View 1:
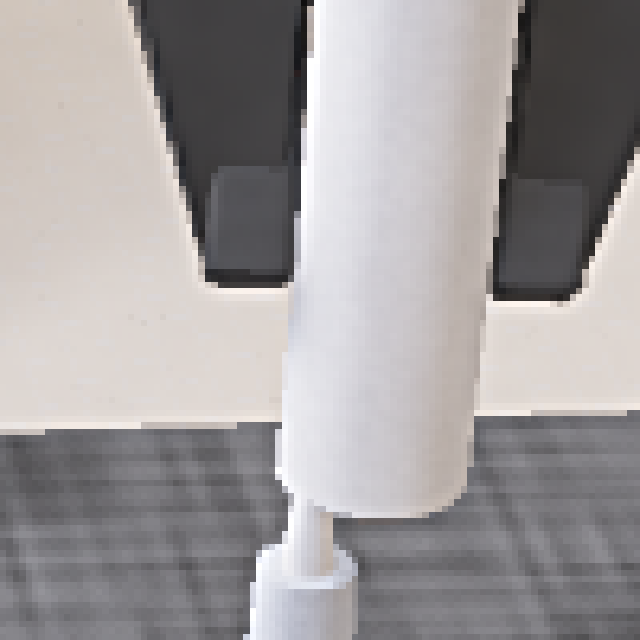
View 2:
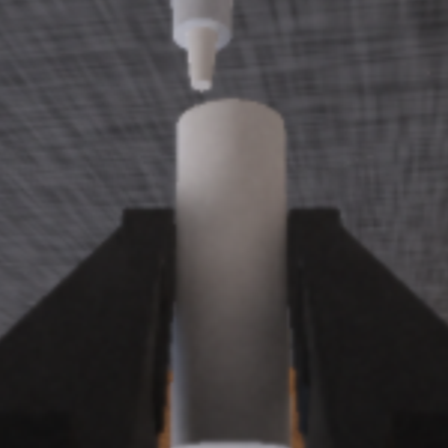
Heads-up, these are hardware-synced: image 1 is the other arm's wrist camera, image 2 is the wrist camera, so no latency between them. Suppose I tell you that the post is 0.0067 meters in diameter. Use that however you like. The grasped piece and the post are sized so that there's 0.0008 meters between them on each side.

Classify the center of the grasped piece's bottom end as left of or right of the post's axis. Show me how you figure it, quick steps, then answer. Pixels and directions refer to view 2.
Leading end at [231, 124], post at [201, 85]
Gap along the axis ≈ 2.3 mm
Pushed straight on, it lands at [231, 104]
Its miss has a component of 30.0 px right
Scale that way ≈ 9.66 px/mm
Offset = 30.0 / 9.66 = 3.1 mm
Answer: right
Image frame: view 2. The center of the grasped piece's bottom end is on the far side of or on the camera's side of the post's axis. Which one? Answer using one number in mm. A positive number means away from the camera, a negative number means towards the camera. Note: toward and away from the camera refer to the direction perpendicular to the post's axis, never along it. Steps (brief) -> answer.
View 2: leading end at [231, 124], post at [201, 85]
View 1: leading end at [371, 478], post at [314, 478]
Let g be the gap along the axis, d the offset away from view 2's camera, and s the offset to the right in view 2
s ≈ 3.1 mm
In view 2 it looks 3.9 mm out along the axis: 0.86 g + 0.51 d - 0.01 s = 3.9
In view 1 it looks 0.3 mm out along the axis: 0.89 g - 0.47 d + 0.02 s = 0.3
Solving: g = 2.3 mm, d = 3.8 mm
Answer: 3.8
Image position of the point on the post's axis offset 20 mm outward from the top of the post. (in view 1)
[343, 164]
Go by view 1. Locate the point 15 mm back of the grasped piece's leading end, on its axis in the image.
[394, 241]
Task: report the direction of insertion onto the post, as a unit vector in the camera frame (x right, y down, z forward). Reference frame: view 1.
[-0.02, 0.80, 0.60]
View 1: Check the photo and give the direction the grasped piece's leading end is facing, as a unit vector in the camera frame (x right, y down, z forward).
[-0.02, 0.80, 0.60]
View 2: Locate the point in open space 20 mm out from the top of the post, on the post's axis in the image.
[198, 272]
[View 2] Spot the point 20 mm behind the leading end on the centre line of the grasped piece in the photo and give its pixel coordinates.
[231, 307]
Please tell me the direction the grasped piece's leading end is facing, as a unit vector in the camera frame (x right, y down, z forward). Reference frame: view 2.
[0.00, -0.94, 0.33]
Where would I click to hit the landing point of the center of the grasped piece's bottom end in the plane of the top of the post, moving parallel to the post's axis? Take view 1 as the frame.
[367, 513]
